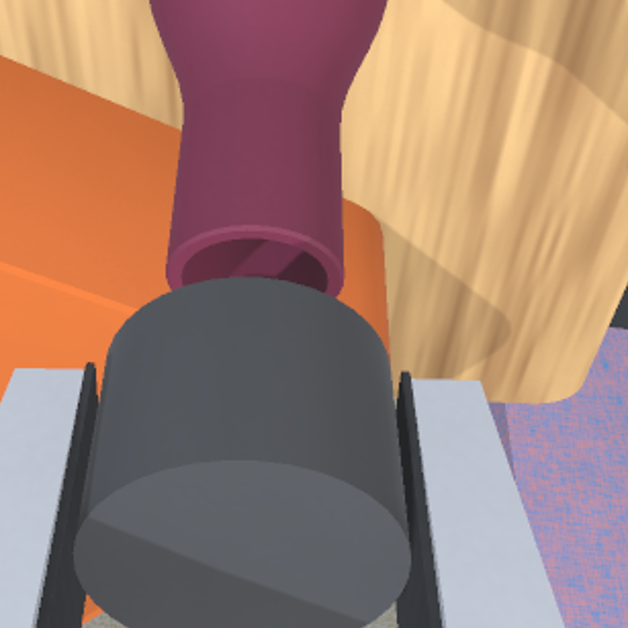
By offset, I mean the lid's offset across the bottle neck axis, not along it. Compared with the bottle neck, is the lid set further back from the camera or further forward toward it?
Further forward
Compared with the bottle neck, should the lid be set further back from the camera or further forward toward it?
Further back
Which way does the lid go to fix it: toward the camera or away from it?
Away from the camera, 3 mm.
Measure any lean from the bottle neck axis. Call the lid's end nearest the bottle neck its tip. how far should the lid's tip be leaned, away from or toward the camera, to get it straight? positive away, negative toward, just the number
-10.9°
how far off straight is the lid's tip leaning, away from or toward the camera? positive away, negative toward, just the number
+10.9°
